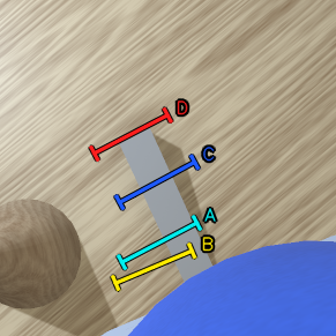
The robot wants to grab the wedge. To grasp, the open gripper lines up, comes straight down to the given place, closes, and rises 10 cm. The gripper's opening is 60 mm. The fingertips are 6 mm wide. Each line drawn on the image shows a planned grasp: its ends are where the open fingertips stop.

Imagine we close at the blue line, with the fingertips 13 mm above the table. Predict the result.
It's held firmly, and lifts cleanly.
